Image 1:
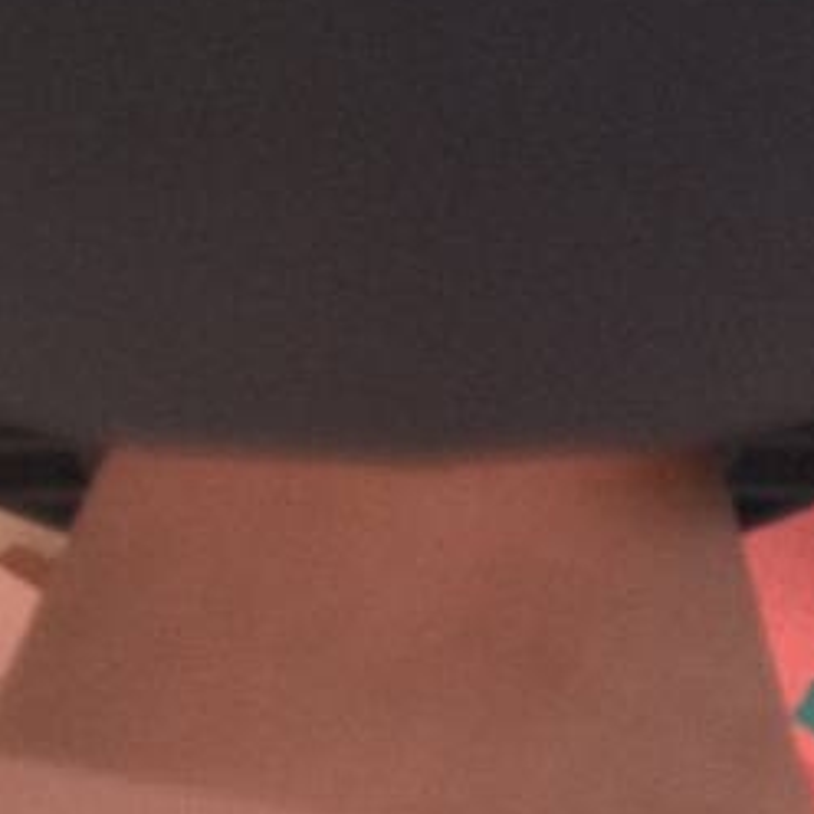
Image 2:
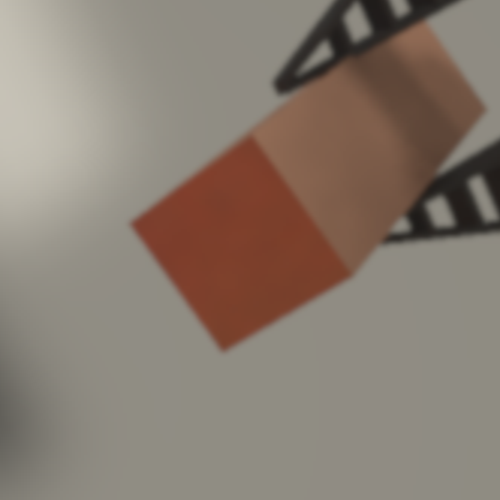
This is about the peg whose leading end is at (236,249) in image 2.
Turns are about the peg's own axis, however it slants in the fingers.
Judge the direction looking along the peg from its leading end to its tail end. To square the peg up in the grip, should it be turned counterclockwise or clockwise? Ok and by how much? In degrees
Clockwise, 12°
